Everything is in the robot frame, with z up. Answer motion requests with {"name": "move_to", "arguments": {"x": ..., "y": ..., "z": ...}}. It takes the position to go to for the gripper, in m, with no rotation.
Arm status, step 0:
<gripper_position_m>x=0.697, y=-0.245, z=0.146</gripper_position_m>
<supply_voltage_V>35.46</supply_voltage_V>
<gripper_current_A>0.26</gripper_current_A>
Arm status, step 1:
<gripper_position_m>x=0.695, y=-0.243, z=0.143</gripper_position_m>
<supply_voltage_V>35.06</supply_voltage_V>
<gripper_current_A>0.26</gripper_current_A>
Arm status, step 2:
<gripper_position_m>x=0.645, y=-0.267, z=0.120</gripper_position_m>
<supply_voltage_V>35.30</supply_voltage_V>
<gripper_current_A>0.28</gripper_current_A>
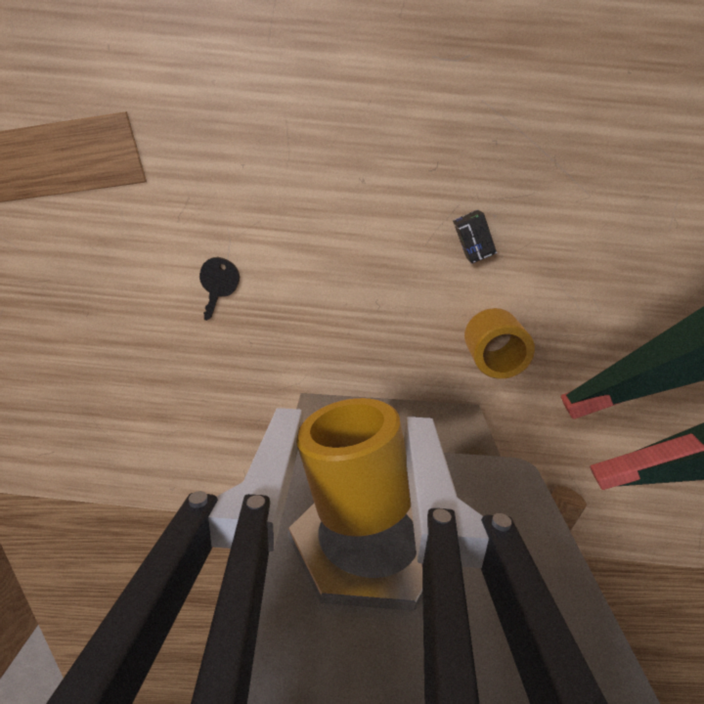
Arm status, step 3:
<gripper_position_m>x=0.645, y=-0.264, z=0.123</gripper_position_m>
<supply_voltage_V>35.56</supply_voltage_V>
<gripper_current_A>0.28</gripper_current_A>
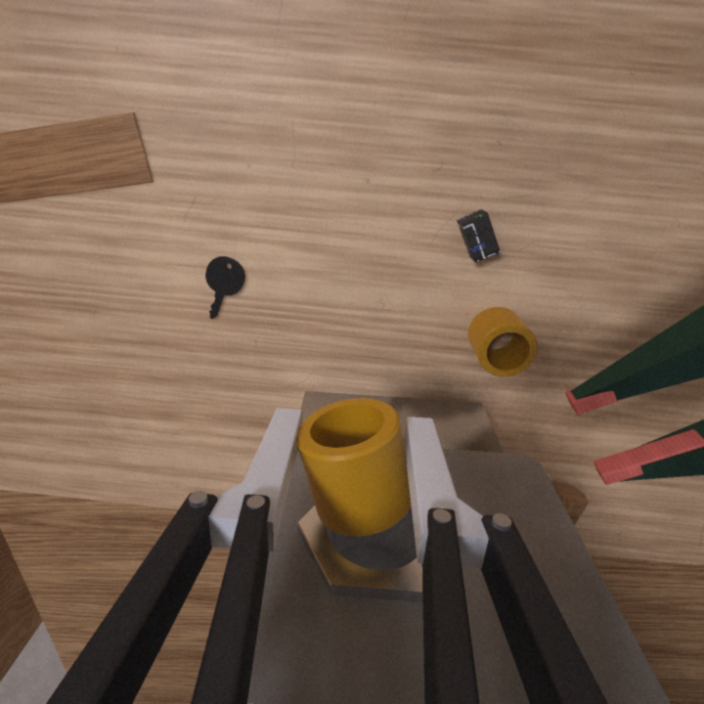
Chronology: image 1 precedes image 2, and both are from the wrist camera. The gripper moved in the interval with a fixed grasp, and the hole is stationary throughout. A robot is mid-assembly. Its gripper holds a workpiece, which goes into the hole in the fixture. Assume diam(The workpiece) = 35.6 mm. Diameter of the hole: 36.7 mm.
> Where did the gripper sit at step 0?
x=0.697, y=-0.245, z=0.146

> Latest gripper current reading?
0.28 A
